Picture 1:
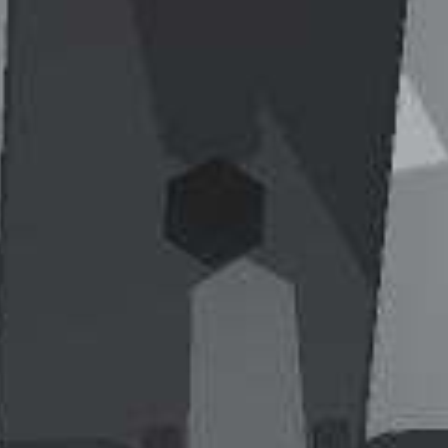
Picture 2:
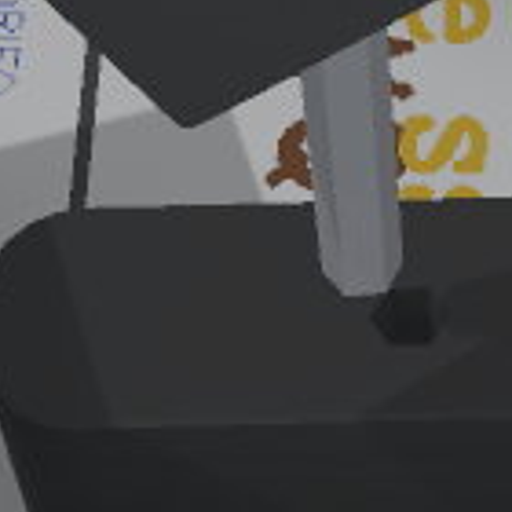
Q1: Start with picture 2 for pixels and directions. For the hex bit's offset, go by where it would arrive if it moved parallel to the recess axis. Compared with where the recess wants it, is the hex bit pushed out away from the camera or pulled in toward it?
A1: Pulled in
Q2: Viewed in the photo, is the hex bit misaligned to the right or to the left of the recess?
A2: Left
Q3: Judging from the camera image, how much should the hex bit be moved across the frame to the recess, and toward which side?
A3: 3.5 mm toward the right
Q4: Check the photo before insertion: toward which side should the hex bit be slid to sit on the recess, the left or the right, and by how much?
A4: The right, 3.5 mm
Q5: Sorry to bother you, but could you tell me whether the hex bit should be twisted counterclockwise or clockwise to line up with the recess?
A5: Clockwise
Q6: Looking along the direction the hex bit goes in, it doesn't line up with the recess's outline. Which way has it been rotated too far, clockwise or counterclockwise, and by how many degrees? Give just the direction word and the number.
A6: counterclockwise 6
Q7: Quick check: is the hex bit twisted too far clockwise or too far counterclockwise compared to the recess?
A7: counterclockwise
